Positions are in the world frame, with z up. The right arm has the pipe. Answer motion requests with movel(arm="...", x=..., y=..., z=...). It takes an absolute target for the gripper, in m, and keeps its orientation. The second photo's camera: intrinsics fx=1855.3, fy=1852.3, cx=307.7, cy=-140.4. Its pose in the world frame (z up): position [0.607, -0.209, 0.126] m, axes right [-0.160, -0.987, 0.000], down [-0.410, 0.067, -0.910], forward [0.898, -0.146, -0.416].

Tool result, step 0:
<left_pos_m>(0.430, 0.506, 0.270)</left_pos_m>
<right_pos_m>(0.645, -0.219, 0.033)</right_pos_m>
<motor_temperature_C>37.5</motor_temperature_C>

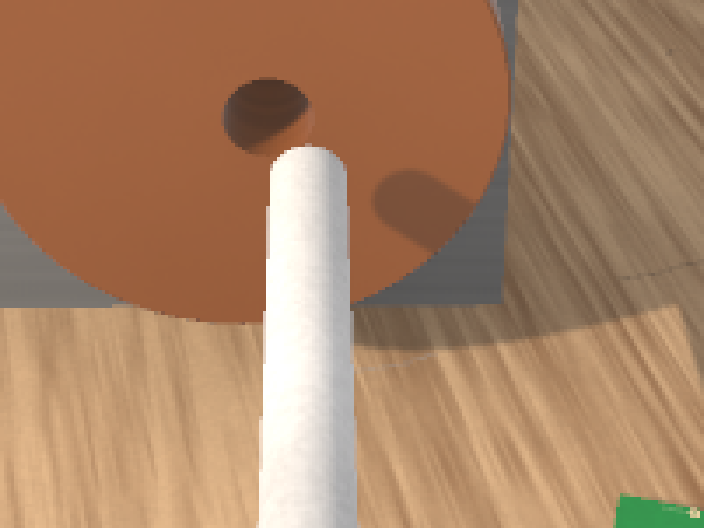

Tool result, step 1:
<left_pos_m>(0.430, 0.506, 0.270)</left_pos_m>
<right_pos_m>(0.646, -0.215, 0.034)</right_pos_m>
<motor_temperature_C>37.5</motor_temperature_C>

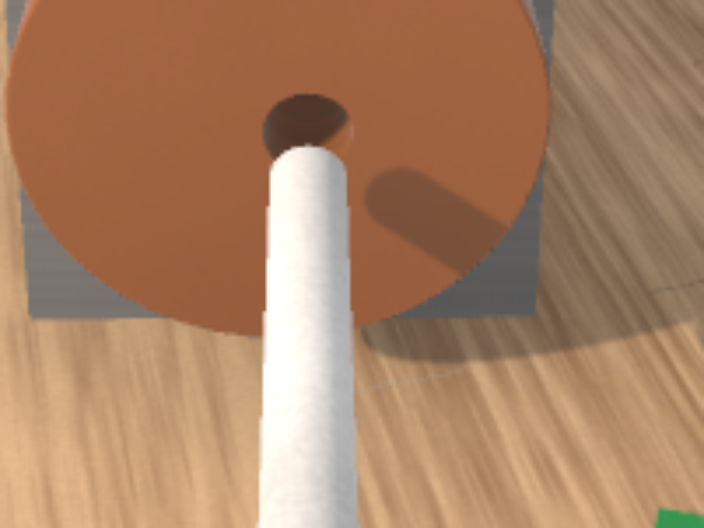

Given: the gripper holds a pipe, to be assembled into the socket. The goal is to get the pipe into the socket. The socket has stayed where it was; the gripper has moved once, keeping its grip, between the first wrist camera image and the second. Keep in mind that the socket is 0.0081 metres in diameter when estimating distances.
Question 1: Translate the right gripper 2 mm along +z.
movel(arm="right", x=0.646, y=-0.215, z=0.036)
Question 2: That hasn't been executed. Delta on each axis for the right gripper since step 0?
(0.001, 0.004, 0.001)
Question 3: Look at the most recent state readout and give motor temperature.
37.5 C
